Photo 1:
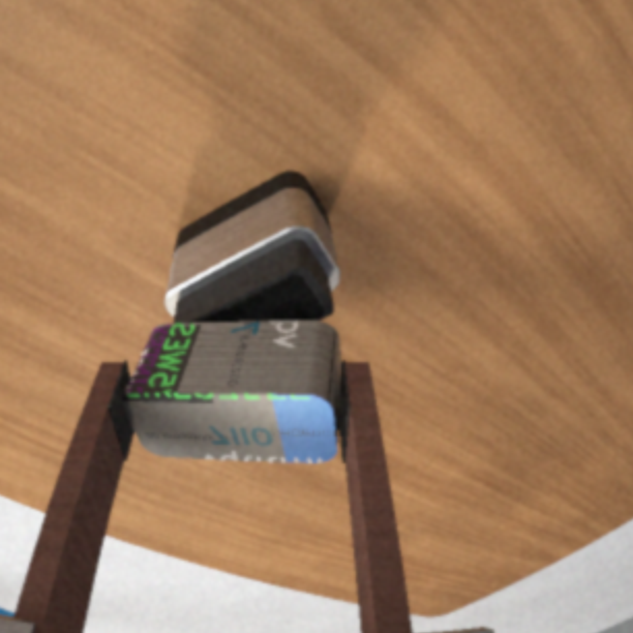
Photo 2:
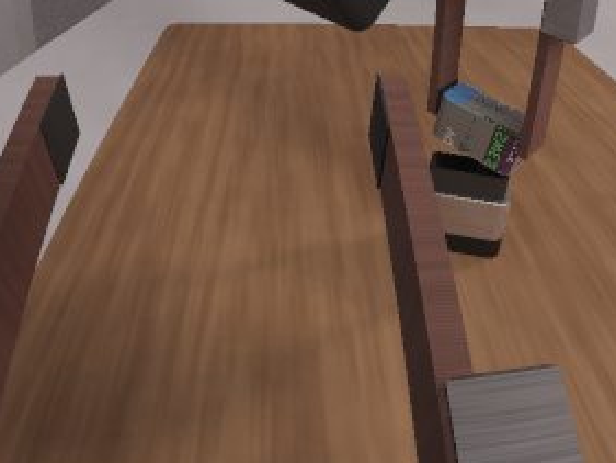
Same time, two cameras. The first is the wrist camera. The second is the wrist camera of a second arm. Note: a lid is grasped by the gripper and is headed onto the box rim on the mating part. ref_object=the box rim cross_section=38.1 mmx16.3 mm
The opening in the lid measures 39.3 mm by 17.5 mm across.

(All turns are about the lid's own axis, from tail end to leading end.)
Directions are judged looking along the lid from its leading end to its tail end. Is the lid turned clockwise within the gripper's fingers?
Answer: yes
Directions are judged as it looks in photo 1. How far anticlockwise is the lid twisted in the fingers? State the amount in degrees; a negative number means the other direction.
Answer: 7
